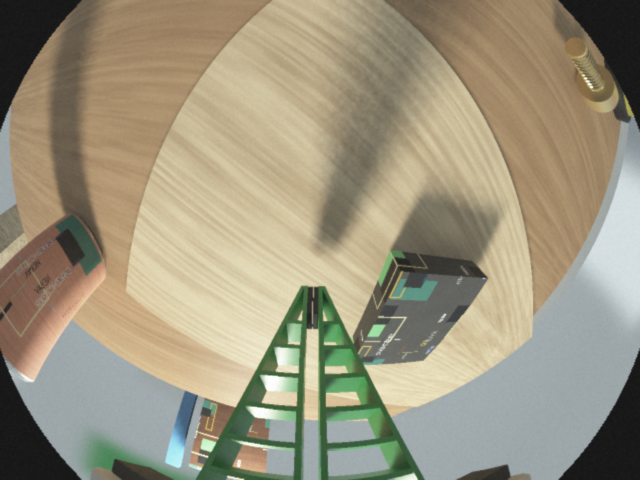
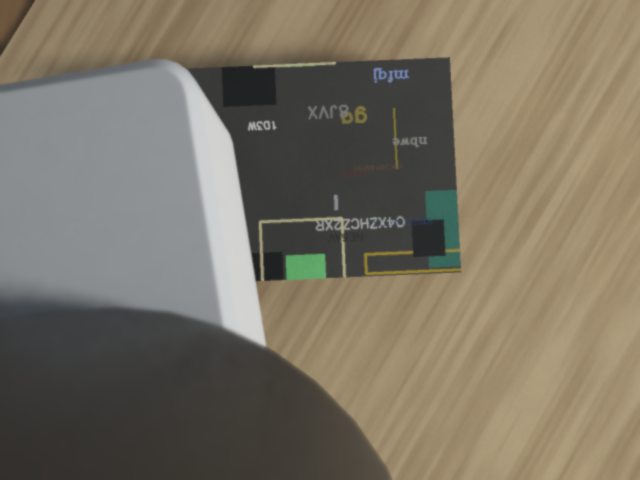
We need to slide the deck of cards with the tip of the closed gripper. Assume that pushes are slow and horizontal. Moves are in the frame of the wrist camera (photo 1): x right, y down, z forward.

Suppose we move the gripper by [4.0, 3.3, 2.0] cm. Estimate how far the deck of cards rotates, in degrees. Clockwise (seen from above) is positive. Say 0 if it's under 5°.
-18
